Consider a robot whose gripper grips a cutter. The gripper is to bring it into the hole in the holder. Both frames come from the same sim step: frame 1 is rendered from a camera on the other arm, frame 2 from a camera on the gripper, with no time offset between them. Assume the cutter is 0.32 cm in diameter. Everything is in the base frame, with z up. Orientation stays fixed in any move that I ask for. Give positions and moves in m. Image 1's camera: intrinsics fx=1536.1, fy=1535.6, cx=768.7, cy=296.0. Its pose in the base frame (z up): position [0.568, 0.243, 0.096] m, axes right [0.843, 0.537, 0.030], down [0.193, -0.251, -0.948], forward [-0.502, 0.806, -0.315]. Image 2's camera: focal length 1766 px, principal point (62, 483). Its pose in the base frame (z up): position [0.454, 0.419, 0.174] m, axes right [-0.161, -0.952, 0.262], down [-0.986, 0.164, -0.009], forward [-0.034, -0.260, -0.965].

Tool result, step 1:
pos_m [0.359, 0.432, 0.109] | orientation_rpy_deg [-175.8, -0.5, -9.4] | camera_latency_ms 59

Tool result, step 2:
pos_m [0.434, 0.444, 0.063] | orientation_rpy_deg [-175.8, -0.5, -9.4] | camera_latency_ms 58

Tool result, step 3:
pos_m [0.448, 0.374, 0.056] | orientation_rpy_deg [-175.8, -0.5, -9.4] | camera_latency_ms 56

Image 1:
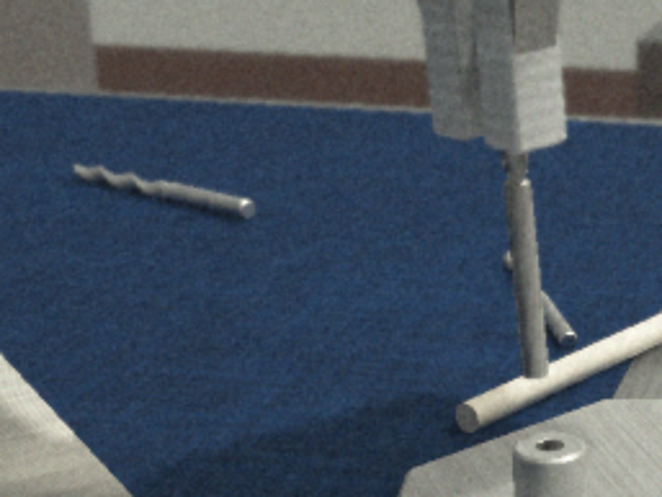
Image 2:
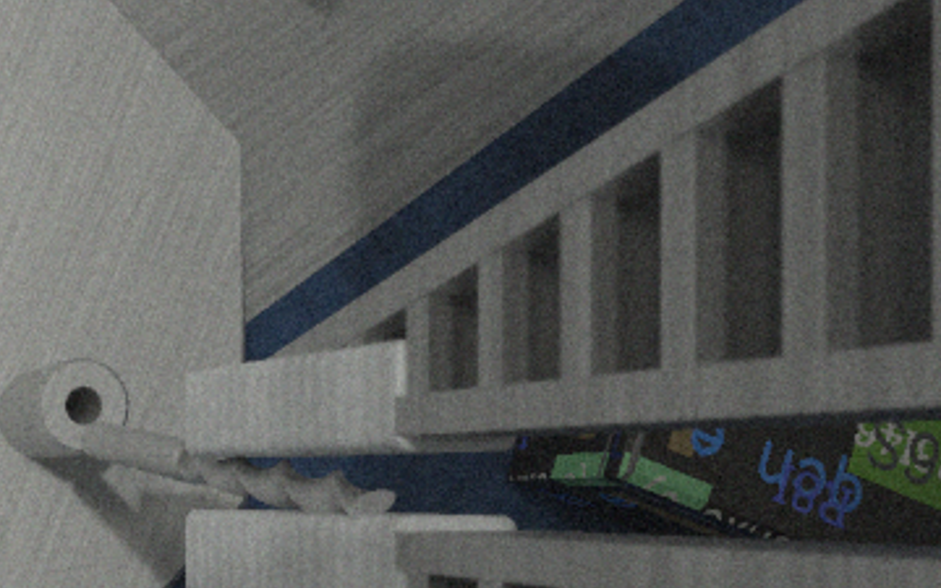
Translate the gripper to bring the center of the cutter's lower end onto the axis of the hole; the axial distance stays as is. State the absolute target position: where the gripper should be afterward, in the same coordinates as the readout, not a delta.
[0.451, 0.373, 0.056]
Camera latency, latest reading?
56 ms
